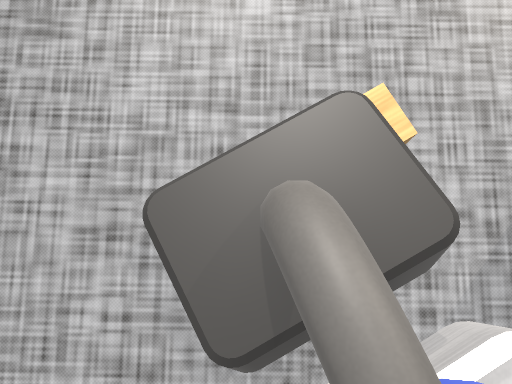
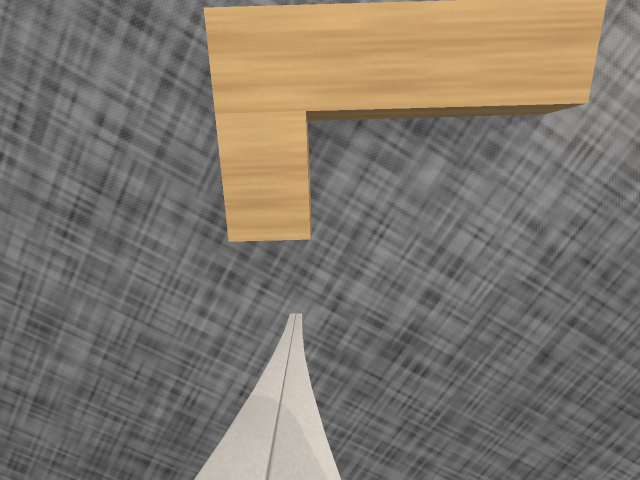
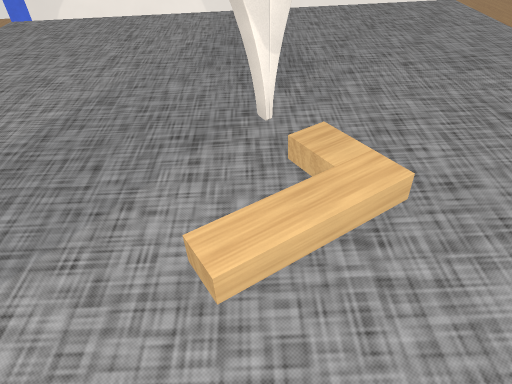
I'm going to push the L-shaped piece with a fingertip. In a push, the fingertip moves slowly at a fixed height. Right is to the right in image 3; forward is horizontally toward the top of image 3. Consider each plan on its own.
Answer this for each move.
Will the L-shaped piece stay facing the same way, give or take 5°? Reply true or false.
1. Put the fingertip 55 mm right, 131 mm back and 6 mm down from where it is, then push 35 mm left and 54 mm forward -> true
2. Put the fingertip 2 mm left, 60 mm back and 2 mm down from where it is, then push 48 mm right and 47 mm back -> false
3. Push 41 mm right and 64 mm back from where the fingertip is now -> false
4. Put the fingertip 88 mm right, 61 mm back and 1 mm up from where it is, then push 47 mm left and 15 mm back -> true
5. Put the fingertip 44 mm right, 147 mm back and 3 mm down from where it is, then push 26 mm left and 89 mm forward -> true
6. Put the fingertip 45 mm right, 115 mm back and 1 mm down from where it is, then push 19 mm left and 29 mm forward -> true
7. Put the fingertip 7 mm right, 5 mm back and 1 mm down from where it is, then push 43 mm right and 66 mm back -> false
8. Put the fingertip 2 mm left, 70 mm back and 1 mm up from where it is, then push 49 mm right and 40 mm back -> false
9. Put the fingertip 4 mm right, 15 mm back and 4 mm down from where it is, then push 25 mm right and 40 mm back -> false
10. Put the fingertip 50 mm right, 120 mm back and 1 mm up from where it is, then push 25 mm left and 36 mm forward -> true
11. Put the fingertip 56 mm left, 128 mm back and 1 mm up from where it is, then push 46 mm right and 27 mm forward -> true
